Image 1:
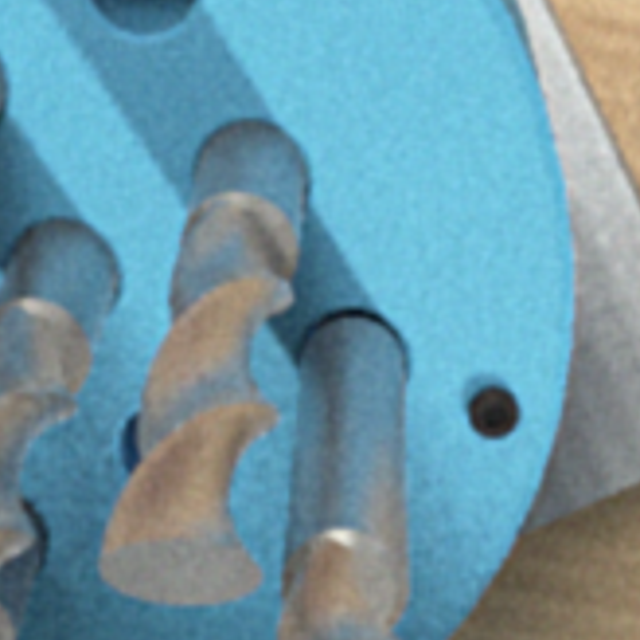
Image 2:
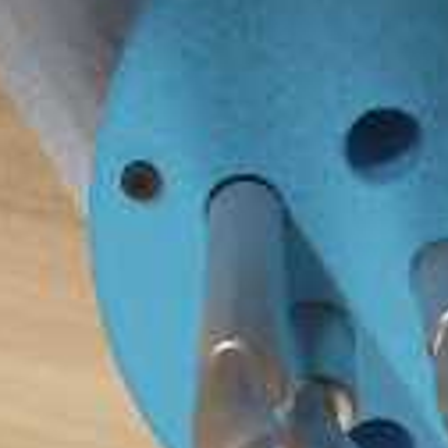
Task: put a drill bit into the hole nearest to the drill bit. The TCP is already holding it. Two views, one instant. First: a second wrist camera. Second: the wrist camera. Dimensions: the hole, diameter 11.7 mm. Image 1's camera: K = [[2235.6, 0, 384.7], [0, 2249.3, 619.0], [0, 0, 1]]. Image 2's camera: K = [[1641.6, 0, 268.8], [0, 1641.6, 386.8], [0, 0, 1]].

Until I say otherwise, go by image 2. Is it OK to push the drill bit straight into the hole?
Yes. It's lined up and straight, so slide it straight in.
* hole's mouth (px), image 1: (353, 362)
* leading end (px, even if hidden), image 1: (352, 363)
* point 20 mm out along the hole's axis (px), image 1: (350, 433)
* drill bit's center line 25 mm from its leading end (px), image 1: (349, 454)
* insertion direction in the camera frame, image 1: [0.00, -0.47, 0.89]
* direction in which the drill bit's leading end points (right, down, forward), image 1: [0.00, -0.46, 0.89]
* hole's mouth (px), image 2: (246, 214)
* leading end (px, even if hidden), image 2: (246, 214)
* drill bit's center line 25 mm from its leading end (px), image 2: (244, 282)
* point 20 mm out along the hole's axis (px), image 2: (244, 267)
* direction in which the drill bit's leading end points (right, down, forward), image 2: [0.00, -0.47, 0.88]
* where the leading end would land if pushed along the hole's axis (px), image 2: (246, 214)
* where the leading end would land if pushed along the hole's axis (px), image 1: (352, 362)

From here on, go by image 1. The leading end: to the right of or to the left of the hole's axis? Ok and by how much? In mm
0.0 mm
